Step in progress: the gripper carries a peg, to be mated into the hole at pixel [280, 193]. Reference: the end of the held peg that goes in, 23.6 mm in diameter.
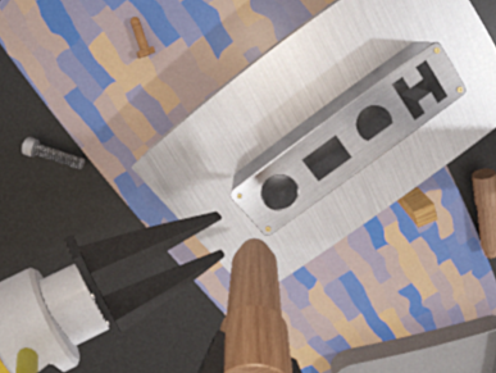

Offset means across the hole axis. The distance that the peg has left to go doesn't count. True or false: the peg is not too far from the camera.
False
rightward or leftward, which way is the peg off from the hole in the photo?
leftward
